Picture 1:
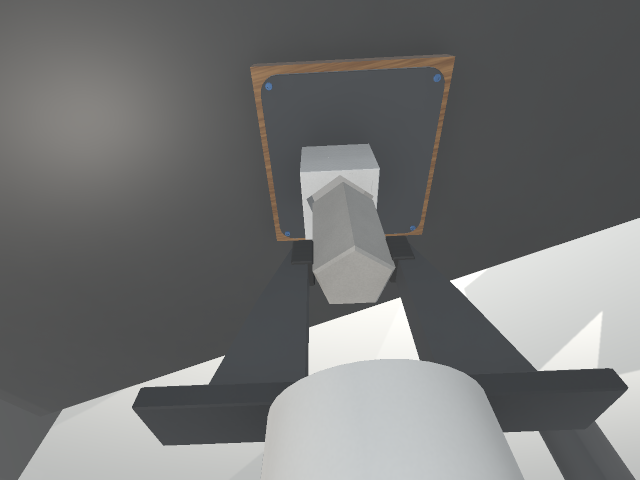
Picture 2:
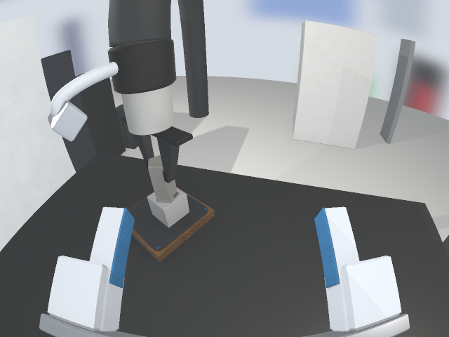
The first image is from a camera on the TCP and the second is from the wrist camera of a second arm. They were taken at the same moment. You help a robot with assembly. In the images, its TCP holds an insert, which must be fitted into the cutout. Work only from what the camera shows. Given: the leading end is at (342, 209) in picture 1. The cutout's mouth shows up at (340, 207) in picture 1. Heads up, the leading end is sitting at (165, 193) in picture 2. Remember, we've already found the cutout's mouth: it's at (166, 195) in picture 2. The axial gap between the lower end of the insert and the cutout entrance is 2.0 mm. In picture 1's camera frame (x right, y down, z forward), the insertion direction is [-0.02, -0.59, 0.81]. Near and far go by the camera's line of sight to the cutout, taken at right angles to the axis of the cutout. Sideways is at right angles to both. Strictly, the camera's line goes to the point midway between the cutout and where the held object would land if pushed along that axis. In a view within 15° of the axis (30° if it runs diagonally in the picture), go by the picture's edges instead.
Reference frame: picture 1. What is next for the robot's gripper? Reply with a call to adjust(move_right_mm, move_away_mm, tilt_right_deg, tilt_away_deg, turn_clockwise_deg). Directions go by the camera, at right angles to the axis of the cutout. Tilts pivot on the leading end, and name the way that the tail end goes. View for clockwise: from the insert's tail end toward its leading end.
adjust(-1.4, -0.6, 0, 0, 0)
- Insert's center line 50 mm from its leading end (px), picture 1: (351, 266)
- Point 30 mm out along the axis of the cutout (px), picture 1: (344, 237)
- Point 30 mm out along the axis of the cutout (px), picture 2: (162, 179)
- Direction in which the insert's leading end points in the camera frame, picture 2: [0.01, 0.81, 0.59]
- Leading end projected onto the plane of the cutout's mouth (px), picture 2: (165, 194)
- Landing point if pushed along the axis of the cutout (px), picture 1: (342, 207)
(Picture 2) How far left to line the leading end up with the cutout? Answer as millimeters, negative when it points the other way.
-0.4
